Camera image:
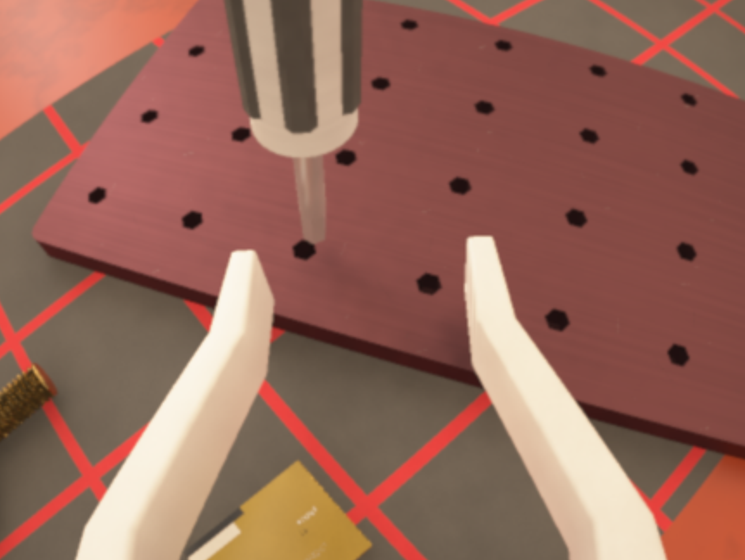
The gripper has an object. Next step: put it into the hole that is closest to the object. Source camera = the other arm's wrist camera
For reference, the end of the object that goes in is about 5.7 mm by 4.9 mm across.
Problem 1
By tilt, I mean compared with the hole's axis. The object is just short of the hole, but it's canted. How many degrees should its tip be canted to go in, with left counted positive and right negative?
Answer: -2°

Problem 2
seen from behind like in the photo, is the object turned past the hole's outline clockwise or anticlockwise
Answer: clockwise

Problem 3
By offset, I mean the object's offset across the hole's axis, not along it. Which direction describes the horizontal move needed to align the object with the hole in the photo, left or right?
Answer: Left
